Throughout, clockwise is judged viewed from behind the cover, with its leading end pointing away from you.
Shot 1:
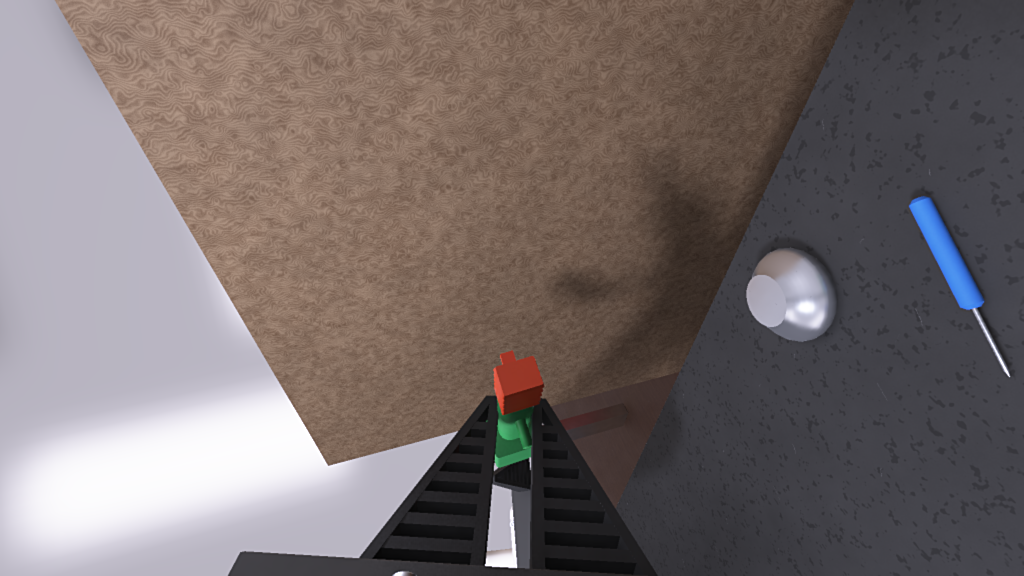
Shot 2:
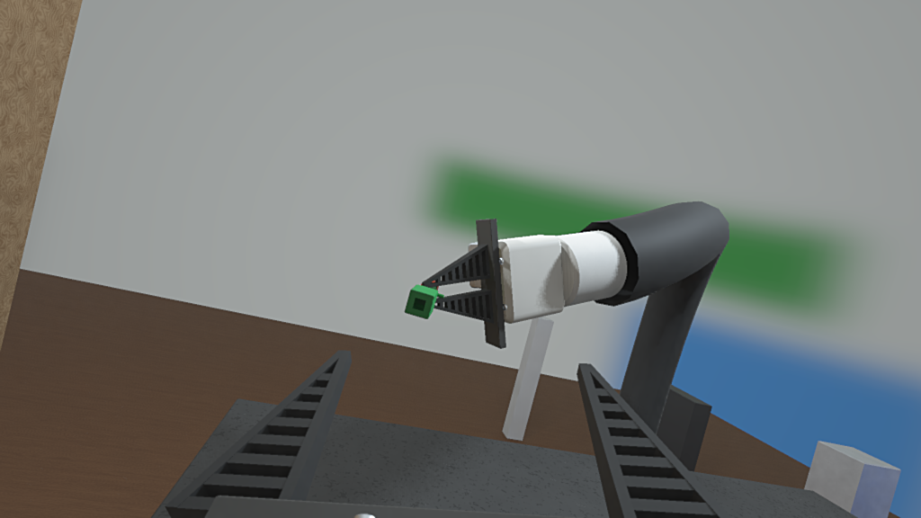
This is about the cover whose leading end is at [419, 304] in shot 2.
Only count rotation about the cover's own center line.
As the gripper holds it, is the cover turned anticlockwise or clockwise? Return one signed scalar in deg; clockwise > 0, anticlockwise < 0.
-21

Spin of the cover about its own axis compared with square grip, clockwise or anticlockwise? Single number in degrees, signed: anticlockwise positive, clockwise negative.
+21
